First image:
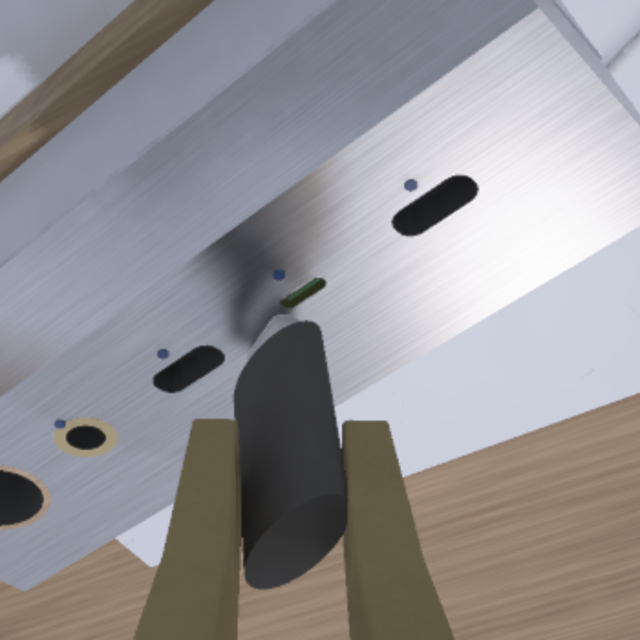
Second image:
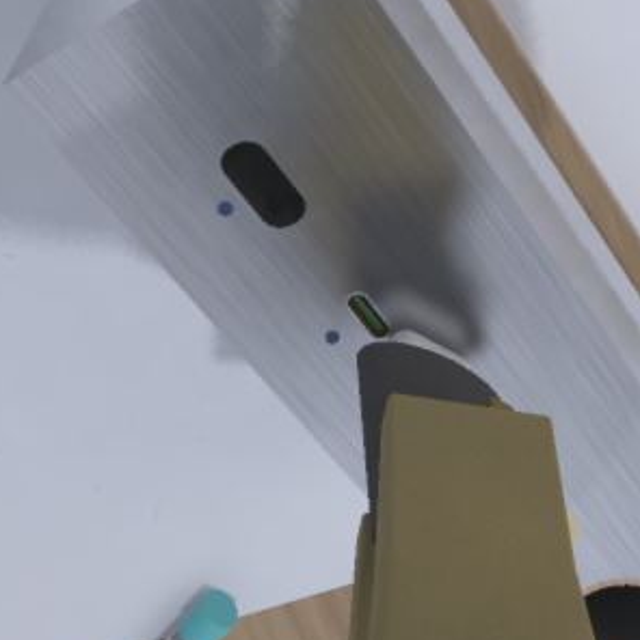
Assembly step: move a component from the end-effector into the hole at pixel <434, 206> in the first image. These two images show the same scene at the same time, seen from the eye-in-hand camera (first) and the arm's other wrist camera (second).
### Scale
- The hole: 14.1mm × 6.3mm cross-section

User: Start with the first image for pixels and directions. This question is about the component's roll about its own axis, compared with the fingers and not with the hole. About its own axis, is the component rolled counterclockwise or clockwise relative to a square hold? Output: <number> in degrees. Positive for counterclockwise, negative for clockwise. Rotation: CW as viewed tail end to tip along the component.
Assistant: -27
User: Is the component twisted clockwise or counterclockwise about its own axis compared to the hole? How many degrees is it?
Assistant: counterclockwise, 23°
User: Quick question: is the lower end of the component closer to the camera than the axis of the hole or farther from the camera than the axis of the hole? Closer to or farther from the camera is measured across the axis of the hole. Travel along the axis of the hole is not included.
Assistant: farther
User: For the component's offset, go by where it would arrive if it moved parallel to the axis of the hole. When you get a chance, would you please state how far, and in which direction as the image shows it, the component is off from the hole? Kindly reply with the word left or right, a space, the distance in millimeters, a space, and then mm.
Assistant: left 28.5 mm
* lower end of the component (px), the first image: x=273, y=339
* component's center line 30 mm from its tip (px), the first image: x=293, y=516
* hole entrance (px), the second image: x=263, y=185
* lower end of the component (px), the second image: x=427, y=357
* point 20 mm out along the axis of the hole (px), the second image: x=260, y=281
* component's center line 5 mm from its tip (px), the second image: x=431, y=382
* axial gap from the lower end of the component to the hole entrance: 1.4 mm
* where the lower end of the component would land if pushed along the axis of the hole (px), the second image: x=426, y=350
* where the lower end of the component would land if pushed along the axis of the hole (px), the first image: x=272, y=333
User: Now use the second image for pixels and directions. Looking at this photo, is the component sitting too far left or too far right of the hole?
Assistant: It's sitting too far right.
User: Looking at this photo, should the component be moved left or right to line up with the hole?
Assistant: It should be moved left.
